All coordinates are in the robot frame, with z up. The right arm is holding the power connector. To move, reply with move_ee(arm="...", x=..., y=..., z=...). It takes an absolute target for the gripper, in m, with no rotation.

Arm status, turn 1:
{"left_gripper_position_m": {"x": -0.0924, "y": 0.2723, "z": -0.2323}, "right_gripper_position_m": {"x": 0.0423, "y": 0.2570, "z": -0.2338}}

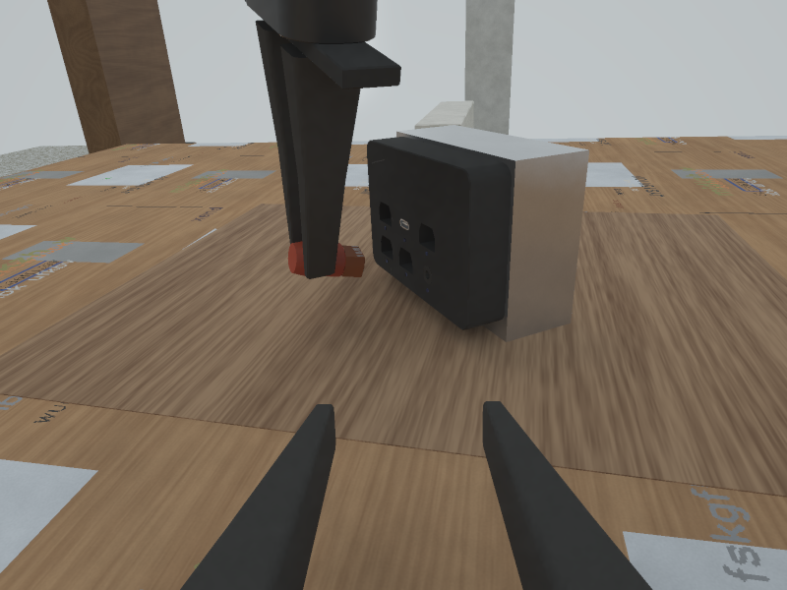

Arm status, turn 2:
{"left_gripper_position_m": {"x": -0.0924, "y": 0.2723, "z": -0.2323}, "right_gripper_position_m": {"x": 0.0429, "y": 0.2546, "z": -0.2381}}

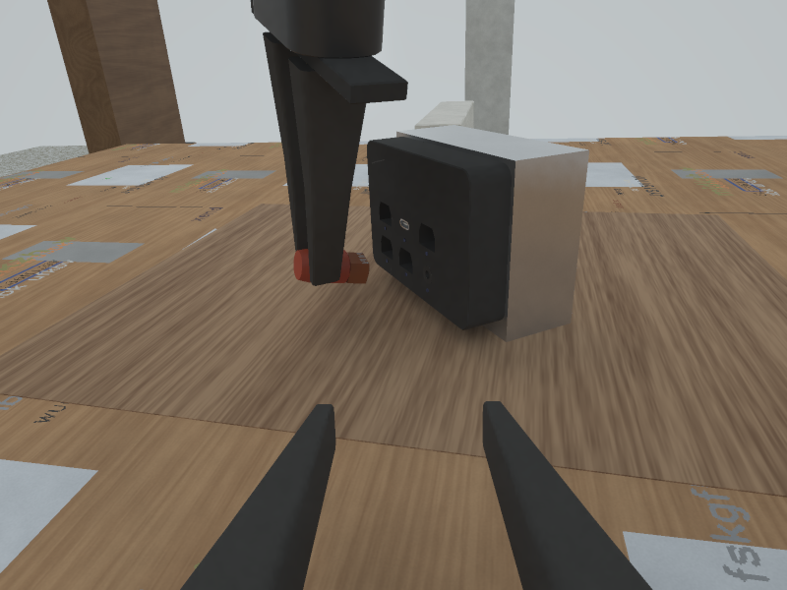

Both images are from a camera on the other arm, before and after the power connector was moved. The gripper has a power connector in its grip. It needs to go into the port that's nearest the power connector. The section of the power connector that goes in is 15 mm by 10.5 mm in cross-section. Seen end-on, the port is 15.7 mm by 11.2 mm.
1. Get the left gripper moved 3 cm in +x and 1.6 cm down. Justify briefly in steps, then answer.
Now at {"x": -0.0924, "y": 0.2723, "z": -0.2323}
Move by {"x": 0.0300, "y": 0.0000, "z": -0.0160}
x: -0.0924 + 0.0300 = -0.0624
y: 0.2723 + 0.0000 = 0.2723
z: -0.2323 - 0.0160 = -0.2483
=> move_ee(arm="left", x=-0.0624, y=0.2723, z=-0.2483)

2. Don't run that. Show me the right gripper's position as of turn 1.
{"x": 0.0423, "y": 0.2570, "z": -0.2338}
